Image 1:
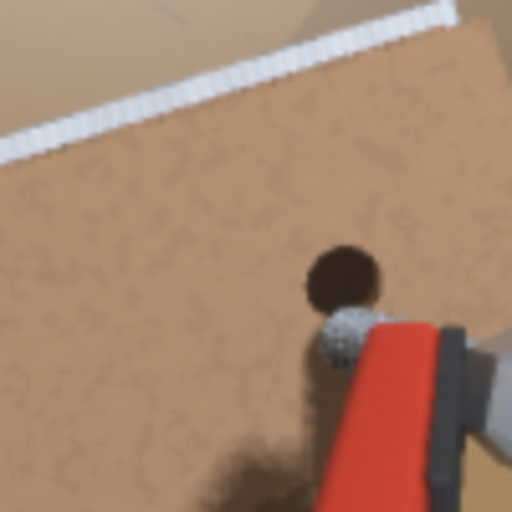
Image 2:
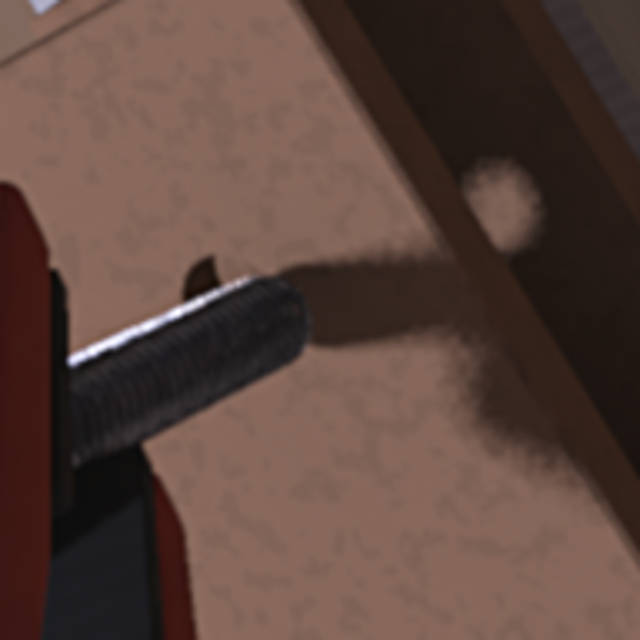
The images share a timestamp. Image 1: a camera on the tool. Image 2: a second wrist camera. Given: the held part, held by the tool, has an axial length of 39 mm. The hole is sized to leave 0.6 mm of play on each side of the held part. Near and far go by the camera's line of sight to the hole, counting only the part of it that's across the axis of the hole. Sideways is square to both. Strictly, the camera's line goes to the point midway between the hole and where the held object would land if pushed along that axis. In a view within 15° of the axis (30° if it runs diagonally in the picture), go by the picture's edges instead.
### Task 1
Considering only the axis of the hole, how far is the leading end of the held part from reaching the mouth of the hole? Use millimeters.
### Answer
3 mm
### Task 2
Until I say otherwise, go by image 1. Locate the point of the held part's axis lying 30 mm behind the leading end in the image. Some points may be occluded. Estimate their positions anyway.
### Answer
(497, 386)
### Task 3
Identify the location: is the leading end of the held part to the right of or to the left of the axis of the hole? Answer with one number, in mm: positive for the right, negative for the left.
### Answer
0
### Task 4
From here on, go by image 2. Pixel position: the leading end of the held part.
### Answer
(273, 319)
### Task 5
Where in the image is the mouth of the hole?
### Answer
(231, 305)
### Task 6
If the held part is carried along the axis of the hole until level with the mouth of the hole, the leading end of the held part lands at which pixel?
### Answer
(291, 298)
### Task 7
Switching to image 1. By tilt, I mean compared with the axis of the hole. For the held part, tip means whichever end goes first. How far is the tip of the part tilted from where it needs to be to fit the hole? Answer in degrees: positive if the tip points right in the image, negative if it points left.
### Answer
-14°
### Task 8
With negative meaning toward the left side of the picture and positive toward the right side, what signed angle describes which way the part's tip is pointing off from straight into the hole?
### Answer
-14°
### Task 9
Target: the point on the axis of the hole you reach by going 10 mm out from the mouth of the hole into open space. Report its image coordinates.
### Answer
(359, 296)
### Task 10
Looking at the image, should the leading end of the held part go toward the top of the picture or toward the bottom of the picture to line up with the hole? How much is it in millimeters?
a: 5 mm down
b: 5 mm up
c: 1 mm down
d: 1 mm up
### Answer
b
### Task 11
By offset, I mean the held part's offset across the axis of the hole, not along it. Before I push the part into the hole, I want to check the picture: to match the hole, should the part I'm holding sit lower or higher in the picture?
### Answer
higher
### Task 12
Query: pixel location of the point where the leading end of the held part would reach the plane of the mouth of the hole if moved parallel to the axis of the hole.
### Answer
(345, 334)
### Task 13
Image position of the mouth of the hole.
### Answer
(344, 284)
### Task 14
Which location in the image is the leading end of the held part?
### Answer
(349, 338)
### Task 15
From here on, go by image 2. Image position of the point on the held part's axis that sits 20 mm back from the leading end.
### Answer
(109, 399)
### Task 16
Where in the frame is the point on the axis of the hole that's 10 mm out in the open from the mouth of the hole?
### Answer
(162, 380)
